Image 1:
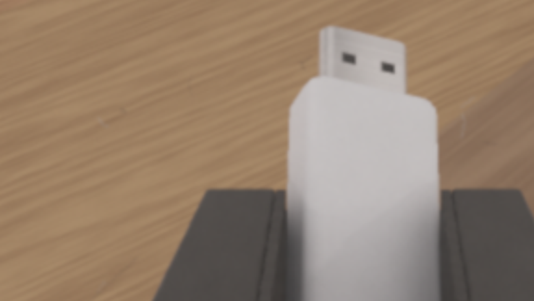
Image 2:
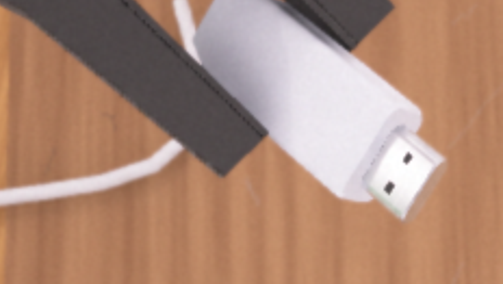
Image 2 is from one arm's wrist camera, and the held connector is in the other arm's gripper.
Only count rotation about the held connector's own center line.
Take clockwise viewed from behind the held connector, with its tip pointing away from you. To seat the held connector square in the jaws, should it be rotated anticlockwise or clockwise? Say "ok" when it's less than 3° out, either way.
Anticlockwise
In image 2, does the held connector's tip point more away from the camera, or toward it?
Toward
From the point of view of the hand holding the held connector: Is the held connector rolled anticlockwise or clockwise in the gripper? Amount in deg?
Clockwise, 22.2°
